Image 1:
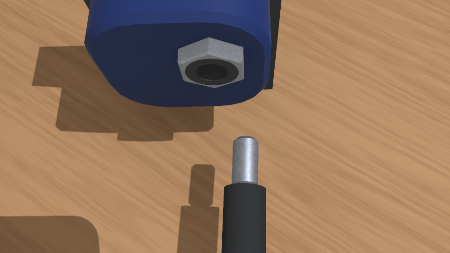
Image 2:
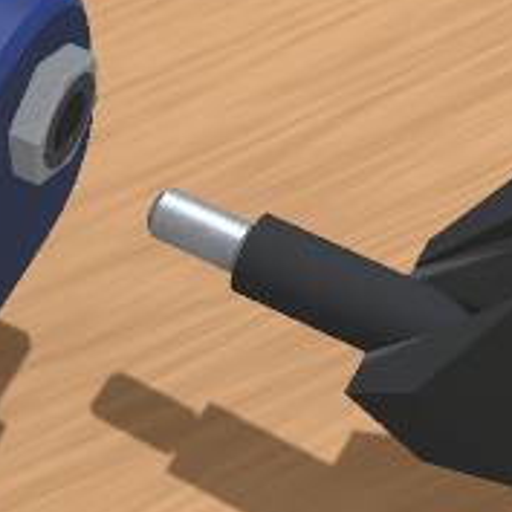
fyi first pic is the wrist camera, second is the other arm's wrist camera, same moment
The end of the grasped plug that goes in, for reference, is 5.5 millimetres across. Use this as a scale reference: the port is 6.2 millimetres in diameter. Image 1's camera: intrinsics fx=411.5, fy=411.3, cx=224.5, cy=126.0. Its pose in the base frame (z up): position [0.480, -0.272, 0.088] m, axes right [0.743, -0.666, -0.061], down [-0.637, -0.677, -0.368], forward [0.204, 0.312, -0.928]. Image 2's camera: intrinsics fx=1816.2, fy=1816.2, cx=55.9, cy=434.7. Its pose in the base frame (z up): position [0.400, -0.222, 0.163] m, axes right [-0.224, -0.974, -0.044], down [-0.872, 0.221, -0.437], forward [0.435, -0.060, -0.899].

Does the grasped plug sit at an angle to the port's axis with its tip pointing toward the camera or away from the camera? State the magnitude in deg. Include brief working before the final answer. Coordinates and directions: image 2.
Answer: Tip at (156, 209)
20 mm back along its center line: (330, 288)
If it were straight, that would be at (332, 287)
The difference has a component of 1.2 px toward the camera
At about 1.49 px/mm, that's 1.2 / 1.49 = 0.8 mm
Its rear end leans asin(0.8 / 20) = 2° that way, so its tip points away from the camera
So: away, 2°

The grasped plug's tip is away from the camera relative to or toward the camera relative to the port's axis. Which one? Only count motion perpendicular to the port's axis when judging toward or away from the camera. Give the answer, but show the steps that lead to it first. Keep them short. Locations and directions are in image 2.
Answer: Image 2: tip at (156, 209), port at (69, 121)
Image 1: tip at (245, 139), port at (211, 72)
Let g be the gap along the axis, d the offset away from image 2's camera, and s the offset downward in image 2
s ≈ 4.4 mm
In image 2 it looks 11.7 mm out along the axis: 0.95 g + 0.31 d = 11.7
In image 1 it looks 7.6 mm across the axis (right is positive): 0.59 d - 0.8 s = 7.6
Solving: g = 6.2 mm, d = 18.8 mm
So: away
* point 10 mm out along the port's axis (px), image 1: (210, 123)
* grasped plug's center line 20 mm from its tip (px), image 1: (244, 233)
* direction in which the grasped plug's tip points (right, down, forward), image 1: [0.04, -0.92, 0.39]
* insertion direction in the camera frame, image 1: [0.01, -0.93, 0.37]
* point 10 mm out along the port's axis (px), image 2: (164, 162)
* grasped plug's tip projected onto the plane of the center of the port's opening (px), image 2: (103, 185)
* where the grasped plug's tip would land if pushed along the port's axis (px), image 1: (245, 112)

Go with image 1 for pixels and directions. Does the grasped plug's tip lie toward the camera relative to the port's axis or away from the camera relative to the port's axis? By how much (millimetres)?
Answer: away, 18.2 mm

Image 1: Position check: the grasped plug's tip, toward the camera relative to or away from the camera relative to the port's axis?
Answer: away
